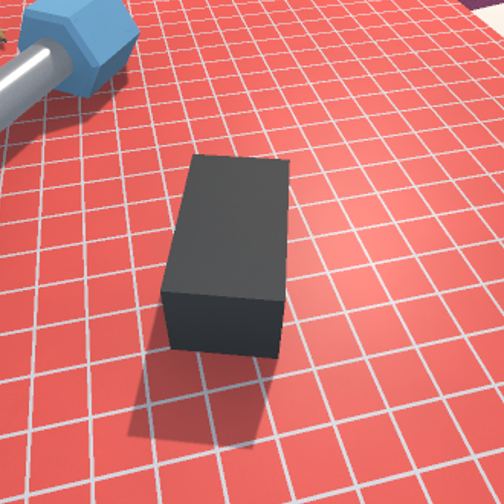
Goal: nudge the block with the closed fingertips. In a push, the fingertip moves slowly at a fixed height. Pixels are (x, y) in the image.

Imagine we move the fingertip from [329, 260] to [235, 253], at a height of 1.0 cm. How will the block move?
It slides, and turns counterclockwise by about 25° (seen from above).
